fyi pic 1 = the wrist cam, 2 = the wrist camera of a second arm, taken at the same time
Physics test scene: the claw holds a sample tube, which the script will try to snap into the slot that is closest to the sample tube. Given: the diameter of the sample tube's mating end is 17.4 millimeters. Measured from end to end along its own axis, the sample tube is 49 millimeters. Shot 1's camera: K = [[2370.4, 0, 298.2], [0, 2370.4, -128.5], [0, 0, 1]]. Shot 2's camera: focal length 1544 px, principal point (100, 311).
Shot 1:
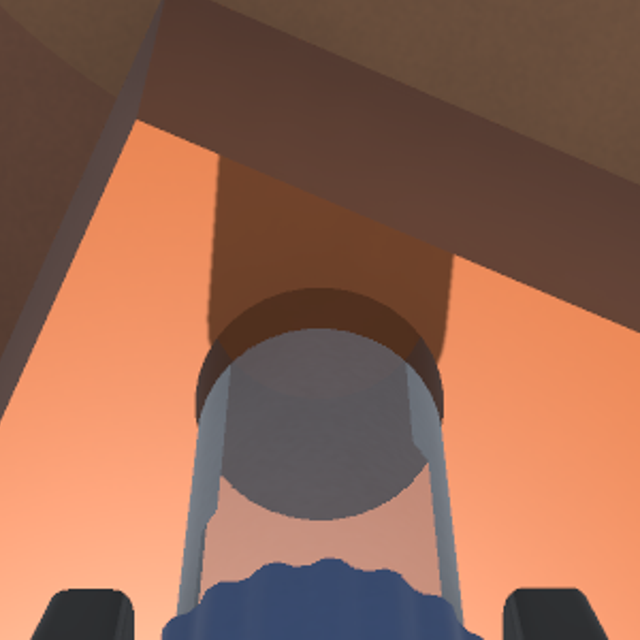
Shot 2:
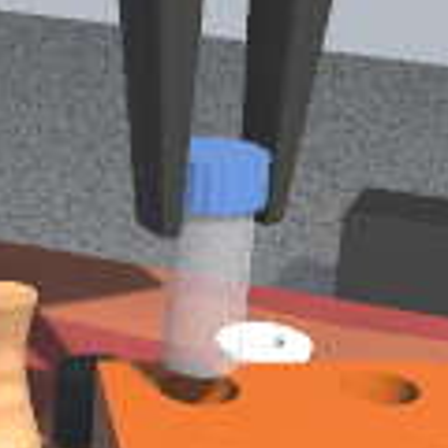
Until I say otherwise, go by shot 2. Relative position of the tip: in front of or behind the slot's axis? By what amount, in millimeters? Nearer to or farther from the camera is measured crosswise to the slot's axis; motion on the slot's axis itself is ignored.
0 mm
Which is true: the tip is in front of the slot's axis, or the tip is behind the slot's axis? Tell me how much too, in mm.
0 mm
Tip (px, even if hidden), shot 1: (319, 437)
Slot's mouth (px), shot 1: (319, 405)
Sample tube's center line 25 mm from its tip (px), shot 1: (319, 616)
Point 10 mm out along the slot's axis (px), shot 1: (320, 466)
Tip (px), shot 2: (200, 365)
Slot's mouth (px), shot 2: (198, 387)
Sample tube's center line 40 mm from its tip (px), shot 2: (214, 191)
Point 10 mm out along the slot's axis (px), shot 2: (202, 346)
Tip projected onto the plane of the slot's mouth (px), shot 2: (198, 387)
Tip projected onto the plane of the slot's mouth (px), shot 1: (319, 405)
